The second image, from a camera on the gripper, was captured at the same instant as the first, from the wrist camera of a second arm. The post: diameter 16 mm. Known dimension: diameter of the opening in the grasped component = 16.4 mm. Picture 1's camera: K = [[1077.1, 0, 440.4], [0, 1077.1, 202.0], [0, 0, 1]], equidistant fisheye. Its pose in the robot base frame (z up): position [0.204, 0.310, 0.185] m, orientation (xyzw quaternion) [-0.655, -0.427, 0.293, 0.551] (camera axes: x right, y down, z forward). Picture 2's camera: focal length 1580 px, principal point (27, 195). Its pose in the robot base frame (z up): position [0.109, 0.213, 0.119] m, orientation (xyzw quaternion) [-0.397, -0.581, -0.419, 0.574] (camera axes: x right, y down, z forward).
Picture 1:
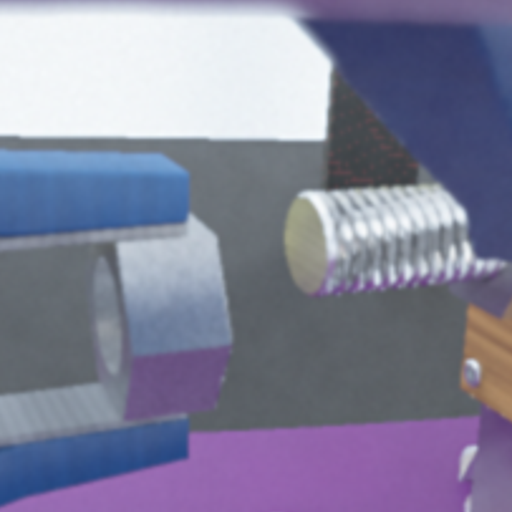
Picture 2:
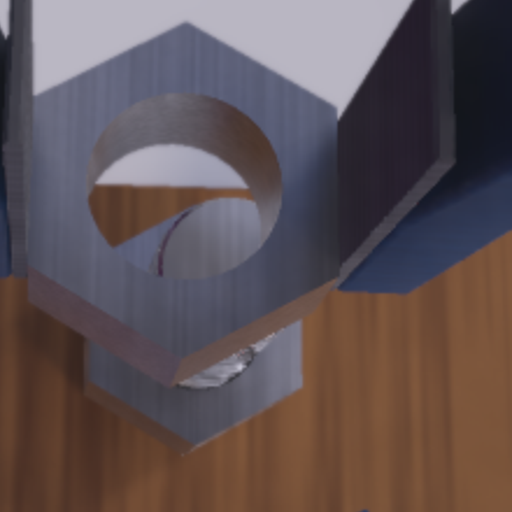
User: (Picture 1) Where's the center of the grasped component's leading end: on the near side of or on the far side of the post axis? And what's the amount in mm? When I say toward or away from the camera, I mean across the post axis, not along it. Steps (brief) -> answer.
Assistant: Picture 1: leading end at (199, 306), post at (306, 244)
Picture 2: leading end at (171, 229), post at (233, 269)
Let g be the gap along the axis, d the offset away from picture 1's camera, and s the offset downward in picture 1
s ≈ 7.6 mm
In picture 1 it looks 16.0 mm out along the axis: 0.9 g + 0.43 d - 0.01 s = 16.0
In picture 2 it looks -6.7 mm across the axis (right is positive): -0.8 d - 0.6 s = -6.7
Solving: g = 16.6 mm, d = 2.7 mm
=> Far side, 2.7 mm

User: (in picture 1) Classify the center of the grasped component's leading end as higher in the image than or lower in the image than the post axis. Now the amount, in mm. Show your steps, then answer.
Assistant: Leading end at (199, 306), post at (306, 244)
Gap along the axis ≈ 16.6 mm
Pushed straight on, it lands at (303, 296)
Its miss has a component of 51.3 px toward the bottom of the picture
Scale that way ≈ 6.74 px/mm
Offset = 51.3 / 6.74 = 7.6 mm
=> Lower, 7.6 mm

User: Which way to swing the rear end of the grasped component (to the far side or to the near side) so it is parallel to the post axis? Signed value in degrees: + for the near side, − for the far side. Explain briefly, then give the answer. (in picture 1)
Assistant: If it were straight, the grasped component would be seen about 70° from end-on
It's seen about 73° from end-on
Its rear end leans 73 - 70 = 3° to the far side, so its leading end points to the near side
=> 3
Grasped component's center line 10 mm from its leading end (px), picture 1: (131, 313)
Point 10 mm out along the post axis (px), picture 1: (243, 249)
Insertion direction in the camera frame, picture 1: [0.84, -0.05, 0.55]
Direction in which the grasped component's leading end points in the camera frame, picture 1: [0.86, -0.07, 0.50]
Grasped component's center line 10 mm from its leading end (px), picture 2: (180, 197)
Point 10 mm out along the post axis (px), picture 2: (248, 248)
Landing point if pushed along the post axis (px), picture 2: (154, 266)

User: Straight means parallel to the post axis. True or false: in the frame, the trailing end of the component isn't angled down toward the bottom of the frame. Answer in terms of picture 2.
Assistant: True

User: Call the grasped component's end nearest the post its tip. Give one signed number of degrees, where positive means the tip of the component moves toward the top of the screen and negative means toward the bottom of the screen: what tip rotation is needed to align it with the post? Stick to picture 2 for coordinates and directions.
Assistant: 3

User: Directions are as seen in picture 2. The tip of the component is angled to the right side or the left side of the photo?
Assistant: It is angled to the right side.

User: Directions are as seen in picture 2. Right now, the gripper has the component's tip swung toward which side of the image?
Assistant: Right
